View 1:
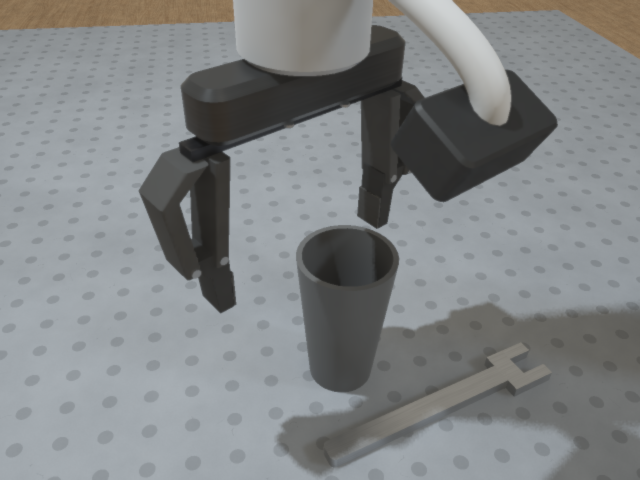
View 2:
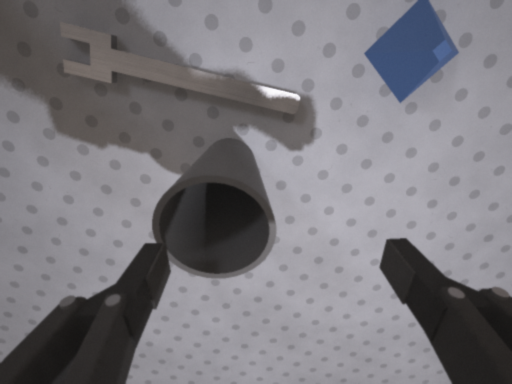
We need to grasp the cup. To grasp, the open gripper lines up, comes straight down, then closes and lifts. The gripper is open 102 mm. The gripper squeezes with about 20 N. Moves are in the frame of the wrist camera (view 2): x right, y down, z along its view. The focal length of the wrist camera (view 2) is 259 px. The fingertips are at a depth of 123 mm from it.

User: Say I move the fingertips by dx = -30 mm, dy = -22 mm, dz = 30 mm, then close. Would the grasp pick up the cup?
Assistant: Yes.
